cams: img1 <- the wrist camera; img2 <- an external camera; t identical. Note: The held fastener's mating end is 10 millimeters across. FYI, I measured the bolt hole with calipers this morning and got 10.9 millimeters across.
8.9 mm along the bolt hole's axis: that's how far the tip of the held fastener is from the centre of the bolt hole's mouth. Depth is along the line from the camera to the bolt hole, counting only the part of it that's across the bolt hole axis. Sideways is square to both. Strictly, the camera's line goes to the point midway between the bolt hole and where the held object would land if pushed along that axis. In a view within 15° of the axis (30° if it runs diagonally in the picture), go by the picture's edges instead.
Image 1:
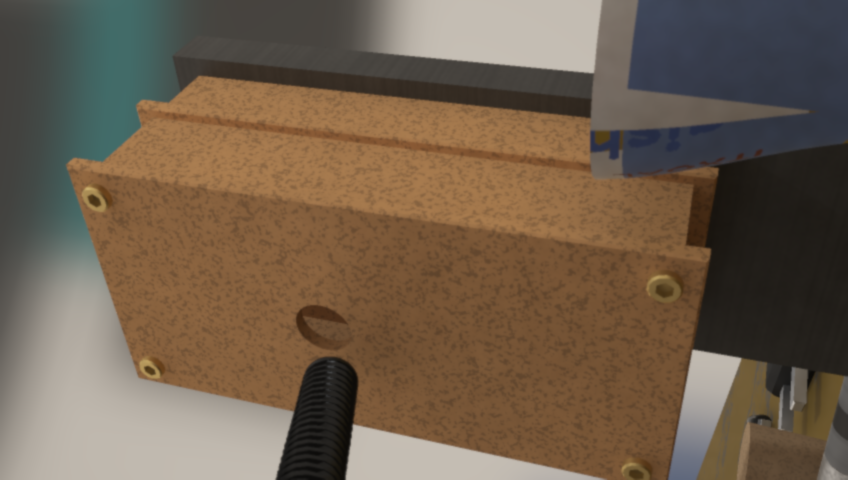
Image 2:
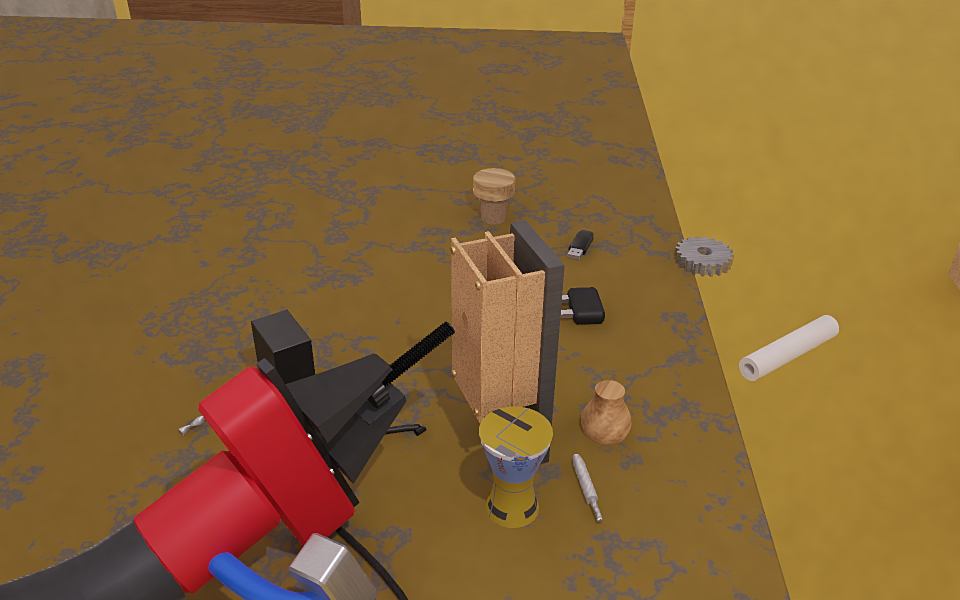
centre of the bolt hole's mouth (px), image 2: (465,320)
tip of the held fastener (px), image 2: (450,327)
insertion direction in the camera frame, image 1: [0.30, -0.58, 0.75]
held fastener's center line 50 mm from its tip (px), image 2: (388,375)

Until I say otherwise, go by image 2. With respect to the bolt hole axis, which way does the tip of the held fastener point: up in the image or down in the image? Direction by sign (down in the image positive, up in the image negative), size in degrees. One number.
-25

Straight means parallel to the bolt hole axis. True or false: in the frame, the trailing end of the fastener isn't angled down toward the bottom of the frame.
False
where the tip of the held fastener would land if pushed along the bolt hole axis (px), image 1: (349,345)

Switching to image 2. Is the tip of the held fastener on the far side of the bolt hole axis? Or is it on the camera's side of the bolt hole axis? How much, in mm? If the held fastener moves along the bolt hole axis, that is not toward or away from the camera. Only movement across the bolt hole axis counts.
far side, 5.5 mm

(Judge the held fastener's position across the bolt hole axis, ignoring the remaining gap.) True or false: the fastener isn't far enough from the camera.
False
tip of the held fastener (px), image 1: (331,380)
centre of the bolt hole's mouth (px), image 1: (323,328)
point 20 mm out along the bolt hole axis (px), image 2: (435,327)
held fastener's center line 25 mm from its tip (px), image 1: (314,463)
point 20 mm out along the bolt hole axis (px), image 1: (276,408)
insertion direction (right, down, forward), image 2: [0.93, -0.20, 0.31]
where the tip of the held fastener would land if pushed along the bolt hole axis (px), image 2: (463,324)

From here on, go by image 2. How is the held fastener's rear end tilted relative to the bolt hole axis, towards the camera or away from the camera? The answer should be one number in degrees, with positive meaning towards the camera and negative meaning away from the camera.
3
